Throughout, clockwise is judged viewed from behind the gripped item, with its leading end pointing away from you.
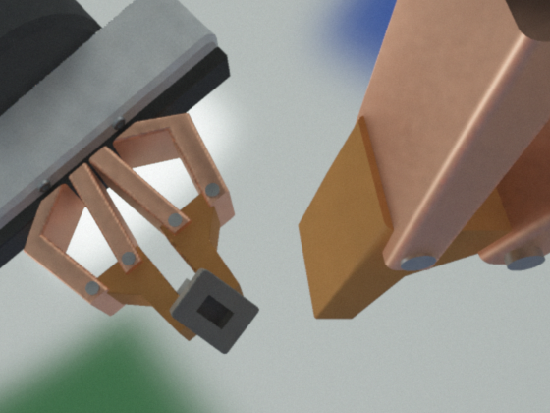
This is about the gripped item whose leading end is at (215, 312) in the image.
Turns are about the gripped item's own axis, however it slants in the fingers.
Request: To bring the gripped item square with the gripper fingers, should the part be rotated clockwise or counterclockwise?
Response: Counterclockwise
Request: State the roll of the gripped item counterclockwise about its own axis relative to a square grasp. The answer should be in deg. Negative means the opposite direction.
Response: -14.6
